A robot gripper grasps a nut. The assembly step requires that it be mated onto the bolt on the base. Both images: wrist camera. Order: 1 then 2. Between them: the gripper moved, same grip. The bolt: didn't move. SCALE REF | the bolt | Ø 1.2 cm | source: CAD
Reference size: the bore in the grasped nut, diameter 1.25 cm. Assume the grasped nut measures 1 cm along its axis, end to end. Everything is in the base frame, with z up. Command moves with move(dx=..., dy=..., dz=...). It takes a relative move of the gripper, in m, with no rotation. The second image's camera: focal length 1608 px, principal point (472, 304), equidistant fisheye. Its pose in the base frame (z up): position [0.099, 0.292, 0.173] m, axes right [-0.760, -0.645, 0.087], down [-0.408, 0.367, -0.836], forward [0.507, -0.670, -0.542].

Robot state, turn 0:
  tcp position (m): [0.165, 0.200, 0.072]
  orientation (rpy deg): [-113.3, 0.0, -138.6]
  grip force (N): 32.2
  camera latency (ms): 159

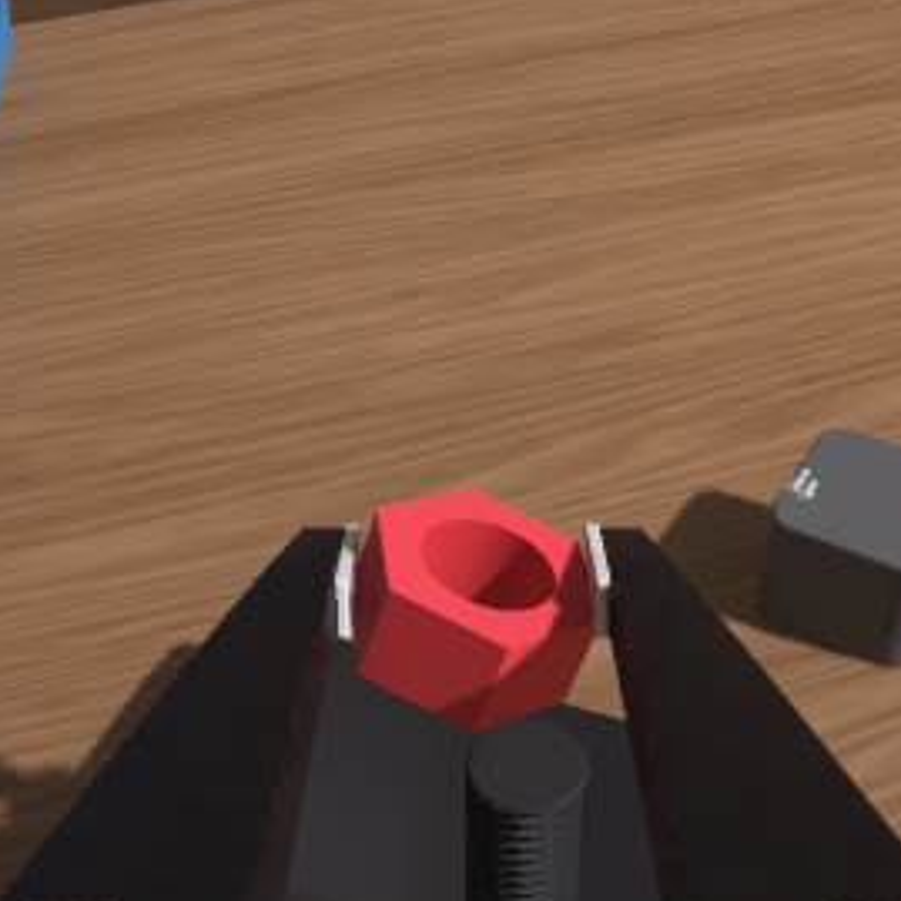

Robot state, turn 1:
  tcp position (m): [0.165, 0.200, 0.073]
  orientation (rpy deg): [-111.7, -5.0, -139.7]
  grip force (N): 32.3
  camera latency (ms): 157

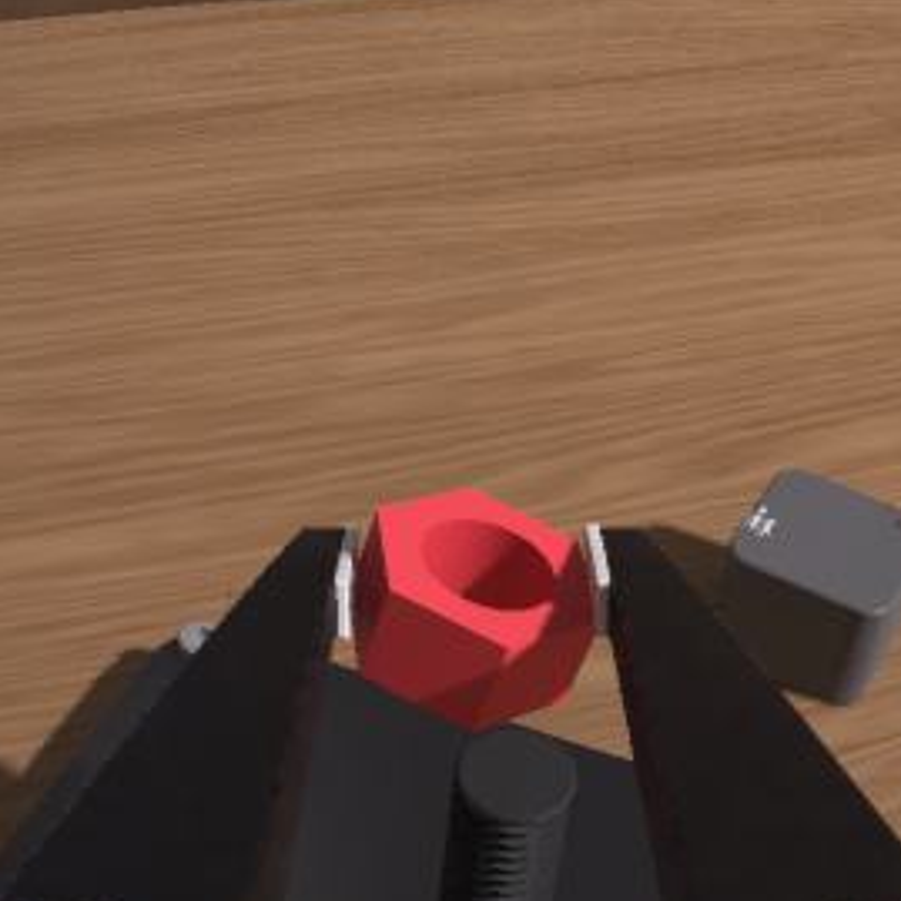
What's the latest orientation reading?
[-111.7, -5.0, -139.7]
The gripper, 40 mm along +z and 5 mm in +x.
move(dx=0.005, dy=0.000, dz=0.040)
